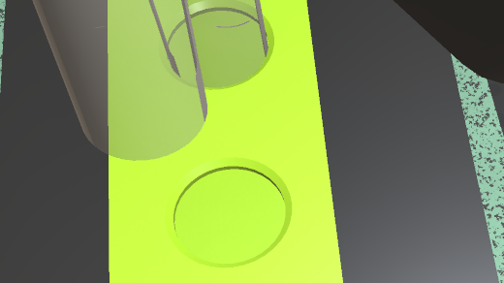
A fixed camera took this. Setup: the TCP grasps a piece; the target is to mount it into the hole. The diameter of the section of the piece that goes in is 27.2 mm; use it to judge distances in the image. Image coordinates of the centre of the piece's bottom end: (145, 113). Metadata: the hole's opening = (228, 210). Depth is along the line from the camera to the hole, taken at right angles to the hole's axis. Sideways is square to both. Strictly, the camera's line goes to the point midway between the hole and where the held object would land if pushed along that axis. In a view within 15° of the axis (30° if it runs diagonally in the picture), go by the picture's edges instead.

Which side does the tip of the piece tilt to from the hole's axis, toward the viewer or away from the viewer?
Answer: Toward

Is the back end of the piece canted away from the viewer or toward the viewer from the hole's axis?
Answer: Away

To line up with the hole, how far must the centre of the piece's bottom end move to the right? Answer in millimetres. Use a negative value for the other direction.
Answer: 10.2

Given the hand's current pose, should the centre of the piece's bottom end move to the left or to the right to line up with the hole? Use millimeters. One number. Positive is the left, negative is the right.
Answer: -10.2

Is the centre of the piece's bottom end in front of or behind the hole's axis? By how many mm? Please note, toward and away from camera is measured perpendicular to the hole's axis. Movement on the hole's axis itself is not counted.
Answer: 11.9 mm behind

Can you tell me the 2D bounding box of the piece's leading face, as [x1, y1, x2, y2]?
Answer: [88, 71, 201, 158]

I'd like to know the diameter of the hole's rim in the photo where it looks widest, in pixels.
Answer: 114

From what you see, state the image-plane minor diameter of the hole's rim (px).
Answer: 96

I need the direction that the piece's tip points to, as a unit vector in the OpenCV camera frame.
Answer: [-0.06, 0.51, 0.86]

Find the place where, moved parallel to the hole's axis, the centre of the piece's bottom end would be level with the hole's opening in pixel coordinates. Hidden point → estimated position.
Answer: (175, 185)

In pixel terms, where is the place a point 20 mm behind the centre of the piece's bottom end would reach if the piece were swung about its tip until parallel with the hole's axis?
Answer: (121, 55)
